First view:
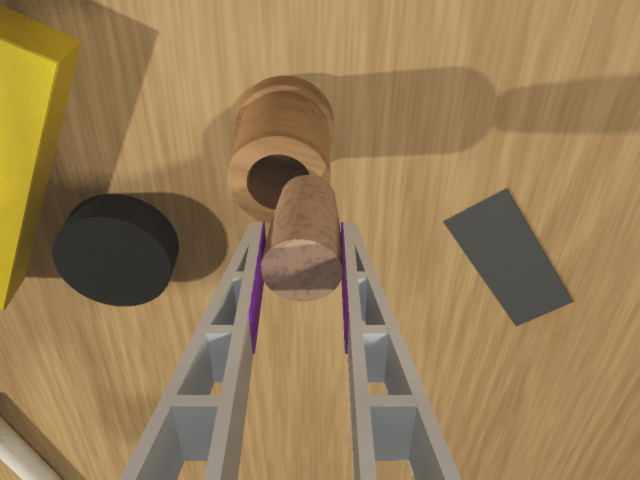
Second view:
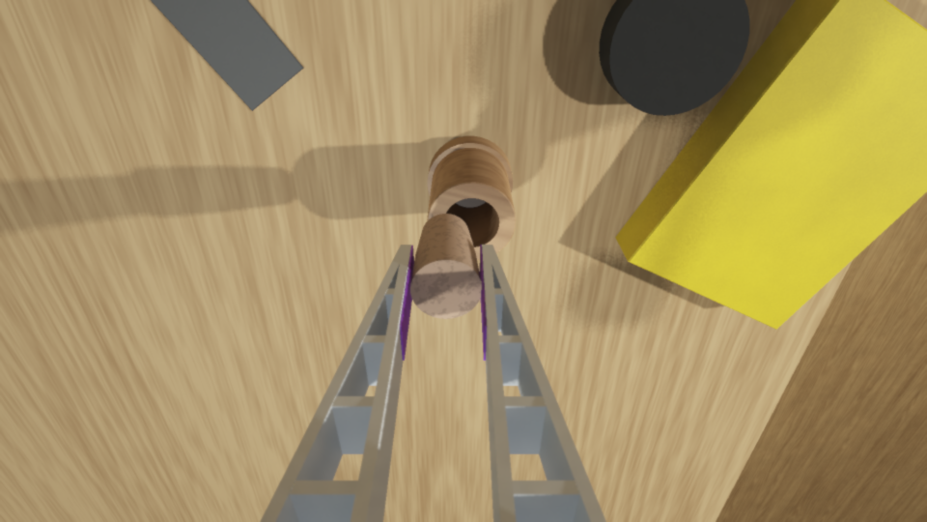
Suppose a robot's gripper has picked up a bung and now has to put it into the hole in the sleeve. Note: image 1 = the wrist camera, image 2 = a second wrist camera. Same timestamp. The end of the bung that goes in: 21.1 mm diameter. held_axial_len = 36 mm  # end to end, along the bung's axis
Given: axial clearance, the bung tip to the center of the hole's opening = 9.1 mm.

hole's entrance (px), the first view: [279, 183]
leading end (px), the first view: [308, 198]
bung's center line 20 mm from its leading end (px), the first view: [304, 236]
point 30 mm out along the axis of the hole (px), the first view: [273, 237]
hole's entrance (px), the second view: [471, 223]
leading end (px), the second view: [445, 234]
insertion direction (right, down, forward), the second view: [0.00, -0.54, 0.84]
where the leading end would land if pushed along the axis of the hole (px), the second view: [446, 223]
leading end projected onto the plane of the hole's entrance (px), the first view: [308, 183]
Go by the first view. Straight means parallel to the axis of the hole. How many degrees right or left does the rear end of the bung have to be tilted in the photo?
2.0° right.
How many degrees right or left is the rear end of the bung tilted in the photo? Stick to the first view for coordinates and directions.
2.0° left.
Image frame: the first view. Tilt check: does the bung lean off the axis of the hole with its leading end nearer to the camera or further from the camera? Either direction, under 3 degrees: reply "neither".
neither
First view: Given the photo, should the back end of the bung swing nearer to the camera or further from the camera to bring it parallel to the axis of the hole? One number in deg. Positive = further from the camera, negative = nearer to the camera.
-1.0
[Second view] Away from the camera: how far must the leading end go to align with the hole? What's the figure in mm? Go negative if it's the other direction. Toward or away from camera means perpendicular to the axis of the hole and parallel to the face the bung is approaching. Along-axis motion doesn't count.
0
